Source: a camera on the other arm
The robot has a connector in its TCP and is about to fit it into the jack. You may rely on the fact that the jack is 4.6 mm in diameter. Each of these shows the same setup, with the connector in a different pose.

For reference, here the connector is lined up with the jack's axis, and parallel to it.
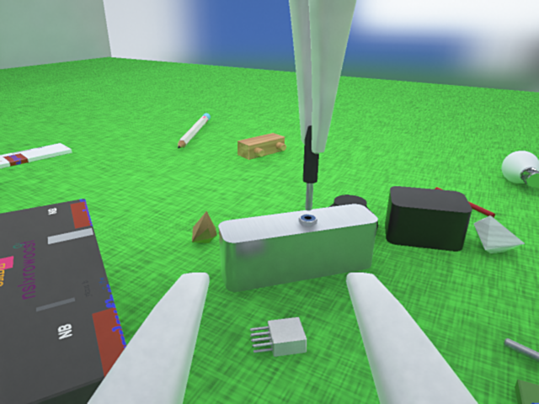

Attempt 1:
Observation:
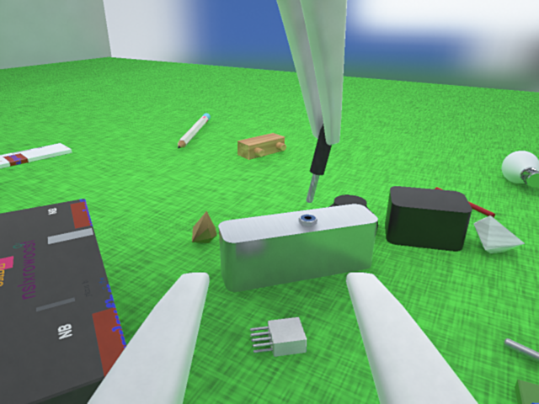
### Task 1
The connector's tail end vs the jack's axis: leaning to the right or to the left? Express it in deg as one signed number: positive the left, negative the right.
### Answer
-11
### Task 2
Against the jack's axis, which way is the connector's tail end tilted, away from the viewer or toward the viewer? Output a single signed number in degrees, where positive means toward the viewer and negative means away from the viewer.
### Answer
-3
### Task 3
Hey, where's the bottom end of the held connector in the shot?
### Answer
(308, 201)
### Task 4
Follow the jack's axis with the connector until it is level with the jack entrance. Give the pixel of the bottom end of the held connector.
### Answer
(308, 216)

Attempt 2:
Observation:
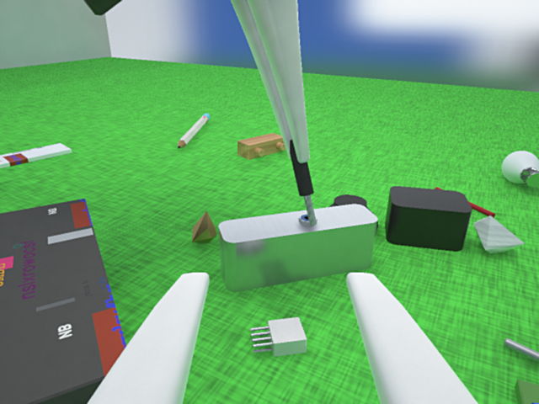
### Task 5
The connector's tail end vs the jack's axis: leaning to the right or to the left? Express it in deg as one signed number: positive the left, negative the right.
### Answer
15
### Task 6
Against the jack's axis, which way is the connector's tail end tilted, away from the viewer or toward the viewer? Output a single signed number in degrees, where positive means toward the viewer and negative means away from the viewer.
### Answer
-10
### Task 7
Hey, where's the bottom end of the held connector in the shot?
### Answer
(313, 224)
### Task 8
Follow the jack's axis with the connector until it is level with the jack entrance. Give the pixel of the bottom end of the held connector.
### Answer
(313, 225)

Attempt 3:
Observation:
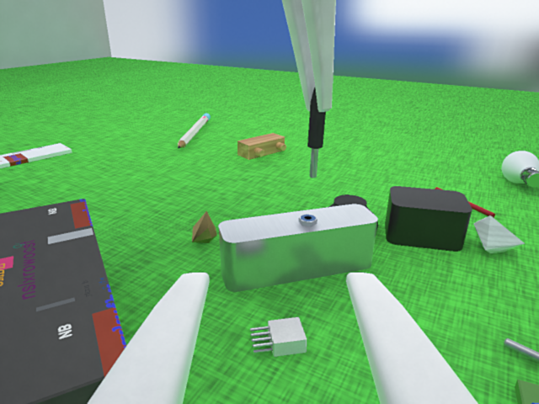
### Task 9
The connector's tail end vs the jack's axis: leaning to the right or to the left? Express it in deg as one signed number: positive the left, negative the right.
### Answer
-1
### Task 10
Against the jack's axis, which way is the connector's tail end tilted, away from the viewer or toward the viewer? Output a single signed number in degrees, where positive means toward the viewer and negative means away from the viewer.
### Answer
2
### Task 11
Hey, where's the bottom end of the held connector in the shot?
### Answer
(312, 177)
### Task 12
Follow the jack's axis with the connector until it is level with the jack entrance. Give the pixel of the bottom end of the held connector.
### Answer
(310, 217)

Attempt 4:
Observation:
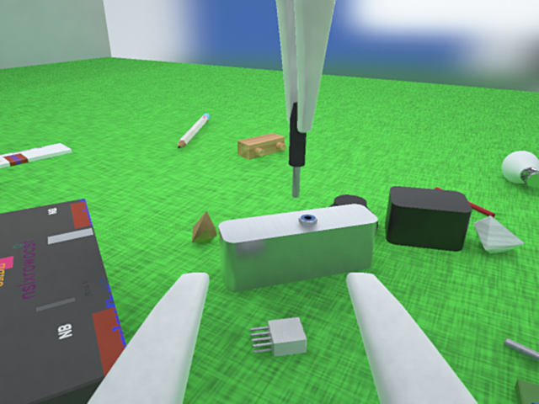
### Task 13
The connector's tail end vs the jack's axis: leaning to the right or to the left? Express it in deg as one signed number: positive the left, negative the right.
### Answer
0
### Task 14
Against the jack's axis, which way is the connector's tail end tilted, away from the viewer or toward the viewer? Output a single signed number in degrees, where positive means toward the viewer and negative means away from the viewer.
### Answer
0
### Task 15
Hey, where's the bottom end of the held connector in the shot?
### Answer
(295, 196)
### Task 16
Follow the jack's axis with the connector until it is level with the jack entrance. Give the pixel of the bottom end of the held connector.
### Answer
(294, 231)

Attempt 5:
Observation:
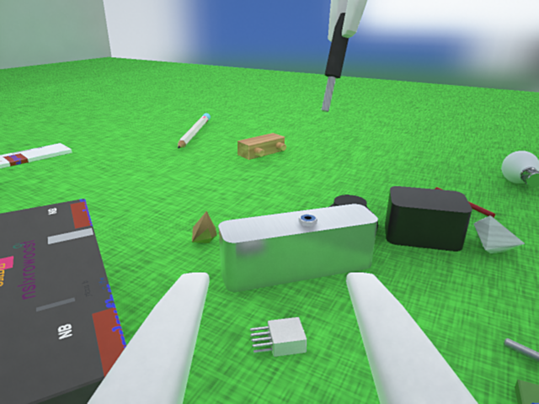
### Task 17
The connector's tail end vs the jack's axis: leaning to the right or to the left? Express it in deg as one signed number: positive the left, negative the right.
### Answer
-9
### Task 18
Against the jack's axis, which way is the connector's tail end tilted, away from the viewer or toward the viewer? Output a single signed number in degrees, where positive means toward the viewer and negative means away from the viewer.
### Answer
-19
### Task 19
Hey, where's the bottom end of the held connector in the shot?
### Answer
(324, 111)
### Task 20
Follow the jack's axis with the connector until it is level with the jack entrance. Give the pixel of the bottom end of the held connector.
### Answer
(317, 217)

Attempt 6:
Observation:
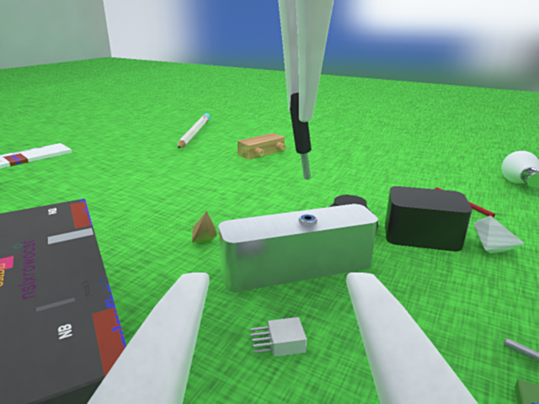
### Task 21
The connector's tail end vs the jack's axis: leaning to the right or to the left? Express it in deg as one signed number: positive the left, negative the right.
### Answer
9
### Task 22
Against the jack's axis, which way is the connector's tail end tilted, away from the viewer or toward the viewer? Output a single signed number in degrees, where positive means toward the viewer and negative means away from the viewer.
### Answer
12
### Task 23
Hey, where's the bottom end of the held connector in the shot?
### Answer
(307, 178)
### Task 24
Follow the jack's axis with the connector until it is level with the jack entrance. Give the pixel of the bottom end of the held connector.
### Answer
(305, 218)

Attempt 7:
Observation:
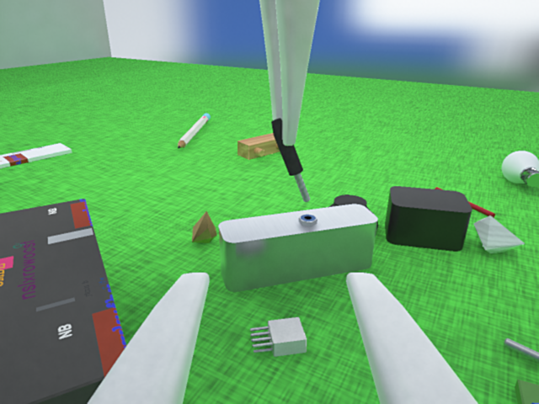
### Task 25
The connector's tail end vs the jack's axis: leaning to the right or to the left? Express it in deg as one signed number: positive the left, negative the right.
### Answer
22
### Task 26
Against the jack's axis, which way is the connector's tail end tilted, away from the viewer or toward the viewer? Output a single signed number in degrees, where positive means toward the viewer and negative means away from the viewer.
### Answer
0
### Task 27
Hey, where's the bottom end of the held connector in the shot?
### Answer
(307, 200)
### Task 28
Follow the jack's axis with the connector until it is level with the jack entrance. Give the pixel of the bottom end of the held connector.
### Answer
(306, 219)
